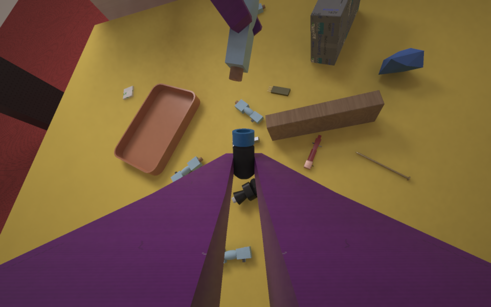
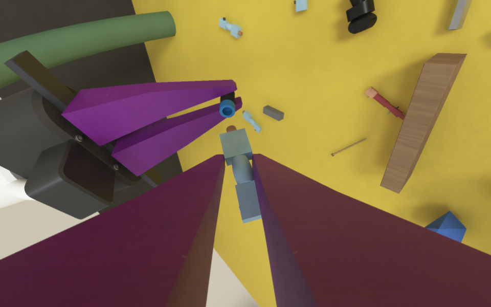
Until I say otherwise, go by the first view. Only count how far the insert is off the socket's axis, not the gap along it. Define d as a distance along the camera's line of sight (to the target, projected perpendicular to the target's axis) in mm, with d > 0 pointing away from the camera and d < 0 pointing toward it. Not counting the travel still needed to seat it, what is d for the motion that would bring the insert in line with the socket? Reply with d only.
-3.9
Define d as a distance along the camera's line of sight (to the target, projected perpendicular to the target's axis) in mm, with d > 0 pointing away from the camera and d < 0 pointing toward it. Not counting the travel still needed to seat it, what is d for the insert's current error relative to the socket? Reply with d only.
3.9
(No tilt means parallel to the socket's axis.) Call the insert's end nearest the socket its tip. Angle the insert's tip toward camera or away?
away
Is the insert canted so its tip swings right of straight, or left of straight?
Left
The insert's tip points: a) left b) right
a
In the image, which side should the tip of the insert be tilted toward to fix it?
Right
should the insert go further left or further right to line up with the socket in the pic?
further right
